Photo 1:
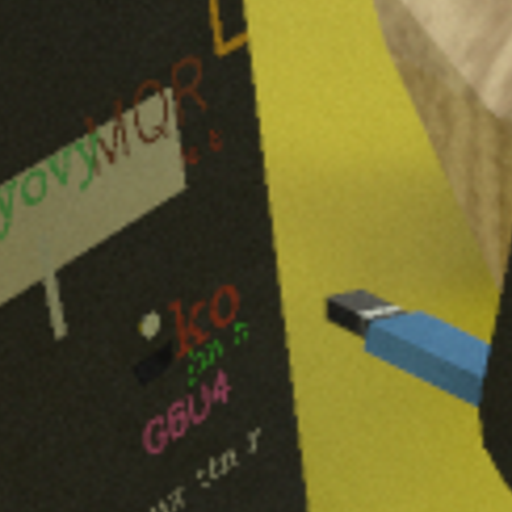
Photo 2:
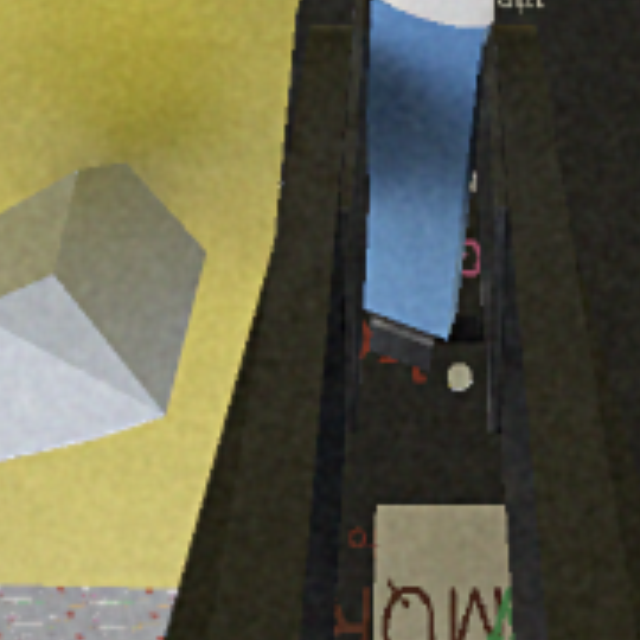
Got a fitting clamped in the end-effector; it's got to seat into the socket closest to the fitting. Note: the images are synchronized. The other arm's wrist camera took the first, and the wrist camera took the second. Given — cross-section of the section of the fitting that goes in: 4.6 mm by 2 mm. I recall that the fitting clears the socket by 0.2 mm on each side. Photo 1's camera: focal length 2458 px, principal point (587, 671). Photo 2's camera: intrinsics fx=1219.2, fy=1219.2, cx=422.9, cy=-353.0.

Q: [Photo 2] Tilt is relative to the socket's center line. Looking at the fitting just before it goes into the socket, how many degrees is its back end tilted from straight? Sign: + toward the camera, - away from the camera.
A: -7°
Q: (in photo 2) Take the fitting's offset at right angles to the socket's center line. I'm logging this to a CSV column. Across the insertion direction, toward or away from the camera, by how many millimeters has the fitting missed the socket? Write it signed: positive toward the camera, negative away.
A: 8.4
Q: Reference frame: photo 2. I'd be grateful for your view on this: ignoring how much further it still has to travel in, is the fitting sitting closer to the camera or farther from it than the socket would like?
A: closer
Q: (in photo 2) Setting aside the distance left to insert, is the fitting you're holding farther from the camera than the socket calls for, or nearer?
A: Nearer
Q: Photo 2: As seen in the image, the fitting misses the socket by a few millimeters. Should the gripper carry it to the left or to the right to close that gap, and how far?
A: To the right, 4.3 mm
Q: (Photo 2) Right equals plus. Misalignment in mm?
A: -4.3 mm
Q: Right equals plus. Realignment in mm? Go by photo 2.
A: 4.3 mm
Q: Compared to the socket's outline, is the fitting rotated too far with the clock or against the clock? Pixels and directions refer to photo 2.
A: with
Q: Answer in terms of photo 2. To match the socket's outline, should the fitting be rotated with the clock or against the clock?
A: against
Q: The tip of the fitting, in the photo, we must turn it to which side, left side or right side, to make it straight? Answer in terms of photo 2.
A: right
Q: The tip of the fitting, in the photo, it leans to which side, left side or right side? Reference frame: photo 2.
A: left
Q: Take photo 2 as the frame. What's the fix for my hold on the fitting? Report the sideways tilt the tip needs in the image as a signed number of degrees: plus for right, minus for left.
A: 3°
